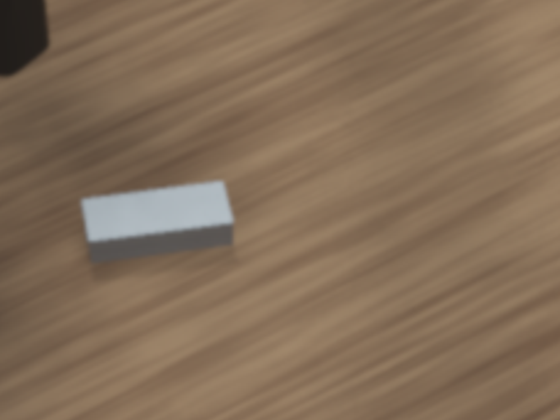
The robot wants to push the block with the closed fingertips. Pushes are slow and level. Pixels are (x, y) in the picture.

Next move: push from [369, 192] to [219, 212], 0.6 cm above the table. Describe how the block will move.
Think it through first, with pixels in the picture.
In the picture, it goes mostly left.
The center of mass is at [157, 222].
The push's line passes through the center of mass.
Pushing left, through the center of mass, slides it with almost no turn.
Answer: It slides along with almost no turn.
